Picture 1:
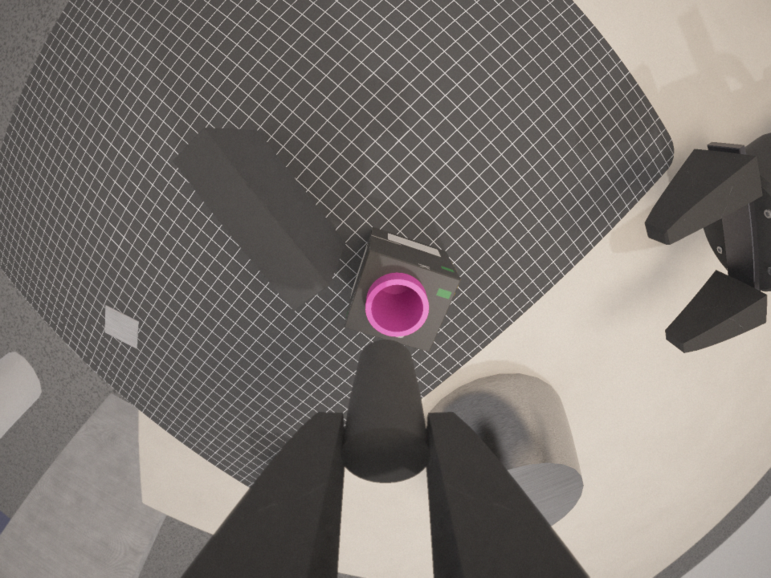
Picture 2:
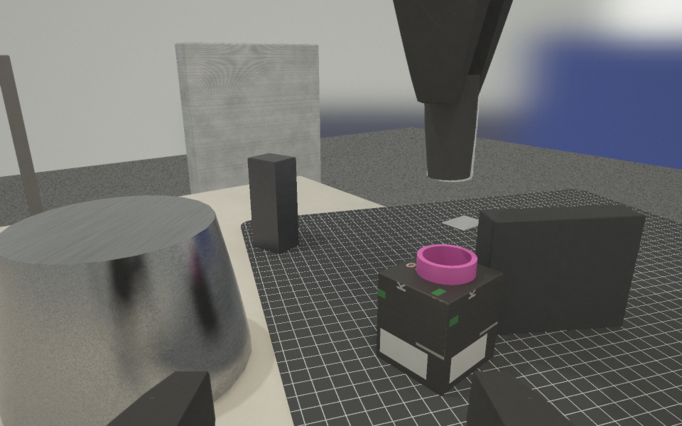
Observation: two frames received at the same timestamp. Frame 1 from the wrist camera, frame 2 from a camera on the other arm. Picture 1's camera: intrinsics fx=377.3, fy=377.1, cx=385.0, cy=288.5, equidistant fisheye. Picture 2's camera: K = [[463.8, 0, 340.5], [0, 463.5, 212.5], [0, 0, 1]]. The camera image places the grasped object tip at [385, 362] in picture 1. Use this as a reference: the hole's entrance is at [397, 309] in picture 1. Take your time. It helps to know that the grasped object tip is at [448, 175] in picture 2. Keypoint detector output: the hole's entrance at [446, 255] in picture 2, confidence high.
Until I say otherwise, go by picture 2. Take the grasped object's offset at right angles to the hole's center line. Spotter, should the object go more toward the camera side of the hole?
Yes
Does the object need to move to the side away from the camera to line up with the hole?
No
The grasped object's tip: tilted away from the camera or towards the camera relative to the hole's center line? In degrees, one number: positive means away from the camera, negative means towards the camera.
-1
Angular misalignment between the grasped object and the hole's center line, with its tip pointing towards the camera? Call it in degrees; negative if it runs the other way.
1
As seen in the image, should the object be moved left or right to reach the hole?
Right
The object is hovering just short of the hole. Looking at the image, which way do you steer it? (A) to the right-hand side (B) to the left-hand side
A
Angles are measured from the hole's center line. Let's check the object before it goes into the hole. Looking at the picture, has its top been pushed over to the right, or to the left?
Left
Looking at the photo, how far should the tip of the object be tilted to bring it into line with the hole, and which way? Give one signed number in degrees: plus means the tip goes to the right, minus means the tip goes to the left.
-2°
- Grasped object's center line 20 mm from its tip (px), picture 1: [385, 398]
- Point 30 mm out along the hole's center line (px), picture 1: [399, 342]
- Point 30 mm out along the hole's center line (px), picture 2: [451, 196]
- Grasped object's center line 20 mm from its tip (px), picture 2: [449, 133]
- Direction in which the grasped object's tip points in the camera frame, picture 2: [0.04, 0.95, 0.29]
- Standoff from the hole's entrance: 0.0382 m
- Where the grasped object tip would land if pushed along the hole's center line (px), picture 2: [443, 250]
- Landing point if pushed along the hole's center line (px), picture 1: [385, 315]
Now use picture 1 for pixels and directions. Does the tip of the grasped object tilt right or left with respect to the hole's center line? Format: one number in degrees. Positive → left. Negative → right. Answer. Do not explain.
0
